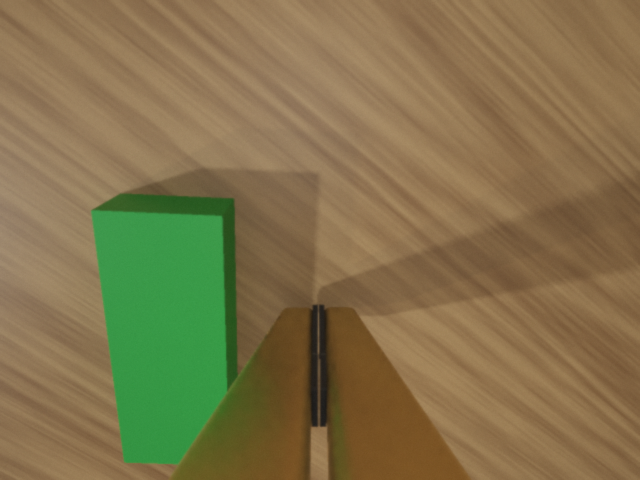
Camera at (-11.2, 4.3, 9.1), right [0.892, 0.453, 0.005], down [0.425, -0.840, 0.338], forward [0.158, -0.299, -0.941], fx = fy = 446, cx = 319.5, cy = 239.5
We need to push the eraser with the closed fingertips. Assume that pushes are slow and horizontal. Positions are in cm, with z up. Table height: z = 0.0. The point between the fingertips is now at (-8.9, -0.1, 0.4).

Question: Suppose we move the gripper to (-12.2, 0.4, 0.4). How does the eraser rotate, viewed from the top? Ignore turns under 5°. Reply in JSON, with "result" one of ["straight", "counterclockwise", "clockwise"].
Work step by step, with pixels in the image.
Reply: The push goes from (318, 319) to (187, 236).
In the image, it goes mostly left.
The center of mass is at (177, 335). Projected to the push's height, it's at (179, 330).
The push's line passes above the center of mass.
Pushing left, above the center of mass, turns it counterclockwise.
Answer: {"result": "counterclockwise"}
